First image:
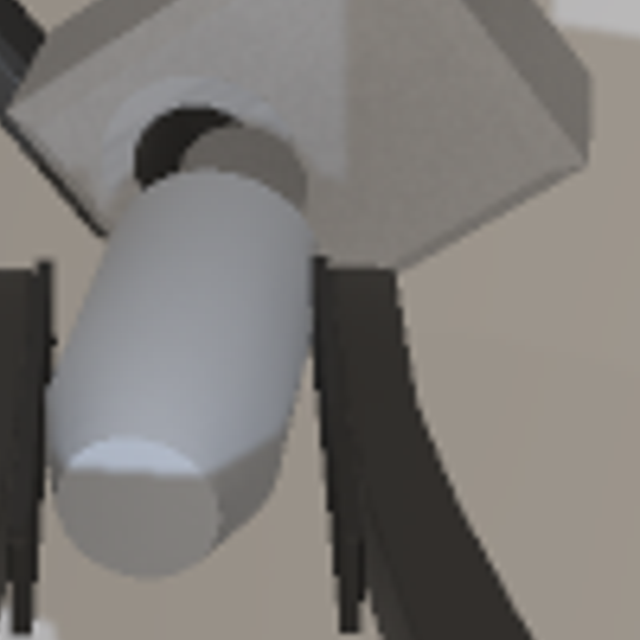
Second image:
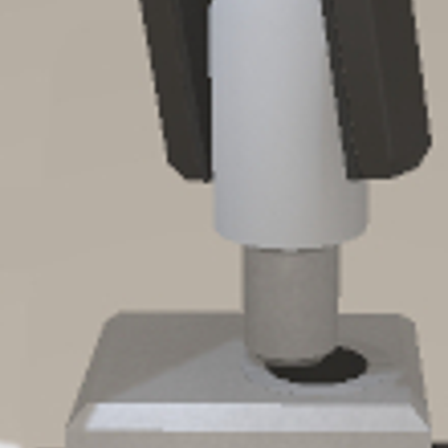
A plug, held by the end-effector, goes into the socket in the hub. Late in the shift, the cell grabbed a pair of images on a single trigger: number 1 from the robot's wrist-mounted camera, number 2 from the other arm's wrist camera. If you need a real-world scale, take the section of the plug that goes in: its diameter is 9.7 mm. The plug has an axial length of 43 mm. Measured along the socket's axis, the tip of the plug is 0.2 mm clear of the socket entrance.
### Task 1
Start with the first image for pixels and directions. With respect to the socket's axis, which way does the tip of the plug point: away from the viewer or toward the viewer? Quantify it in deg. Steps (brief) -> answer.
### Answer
If it were straight, the plug would be seen about 29° from end-on
It's seen about 29° from end-on
Its back end leans 29 - 29 = 0°
=> 0°
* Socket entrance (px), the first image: (200, 167)
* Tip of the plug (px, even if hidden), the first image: (246, 174)
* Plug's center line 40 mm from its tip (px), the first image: (145, 484)
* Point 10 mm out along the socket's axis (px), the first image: (177, 232)
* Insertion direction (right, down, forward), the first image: [0.19, -0.37, 0.91]
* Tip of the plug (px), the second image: (291, 354)
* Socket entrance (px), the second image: (317, 364)
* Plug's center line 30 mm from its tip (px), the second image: (289, 66)
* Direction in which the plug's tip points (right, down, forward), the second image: [0.01, 0.95, 0.32]
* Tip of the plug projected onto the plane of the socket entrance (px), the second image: (291, 355)
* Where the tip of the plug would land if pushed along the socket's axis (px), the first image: (246, 173)
